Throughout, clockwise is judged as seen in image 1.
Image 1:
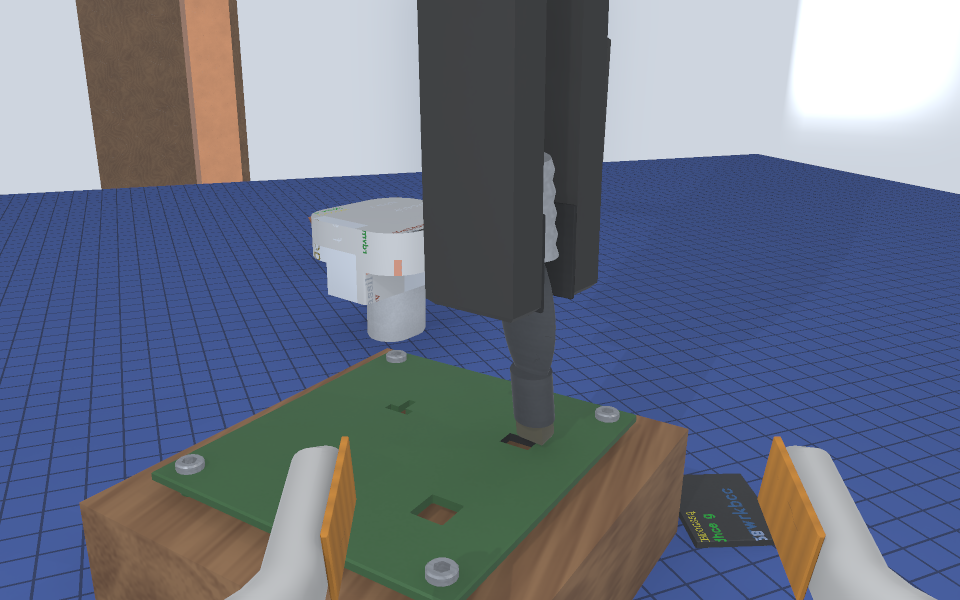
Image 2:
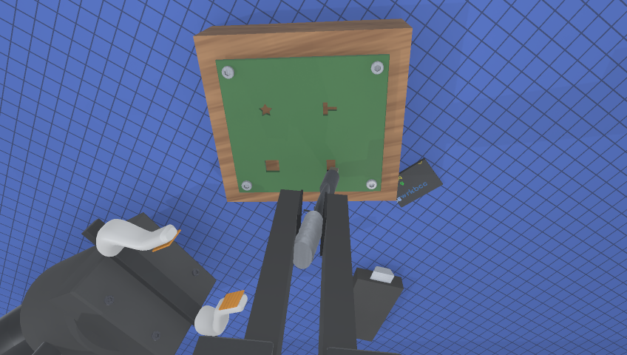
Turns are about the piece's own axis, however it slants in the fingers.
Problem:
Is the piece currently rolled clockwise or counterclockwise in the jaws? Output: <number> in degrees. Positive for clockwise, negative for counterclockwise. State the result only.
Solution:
0
